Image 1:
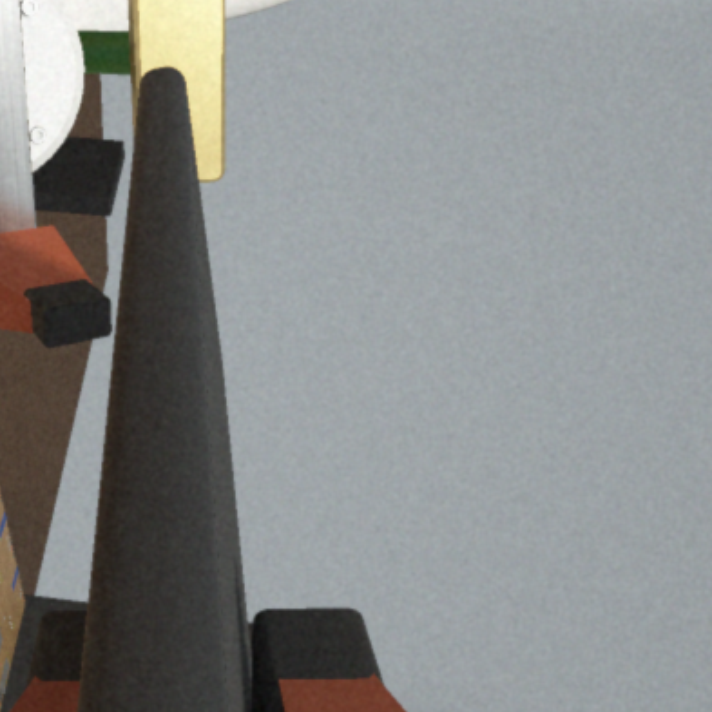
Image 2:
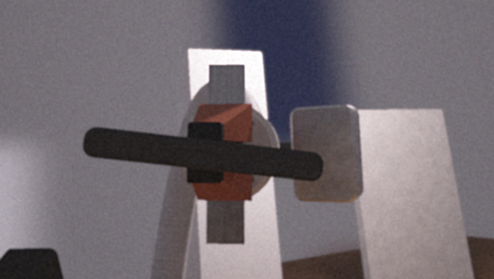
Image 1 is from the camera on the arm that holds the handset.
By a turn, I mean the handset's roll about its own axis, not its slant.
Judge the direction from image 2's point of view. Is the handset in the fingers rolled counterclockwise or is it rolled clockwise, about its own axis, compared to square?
Clockwise
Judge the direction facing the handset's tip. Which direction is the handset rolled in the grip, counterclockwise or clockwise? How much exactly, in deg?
Clockwise, 6.5 degrees
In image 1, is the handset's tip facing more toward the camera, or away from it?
Away
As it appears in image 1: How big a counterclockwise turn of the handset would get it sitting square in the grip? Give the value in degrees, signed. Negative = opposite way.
-6.5
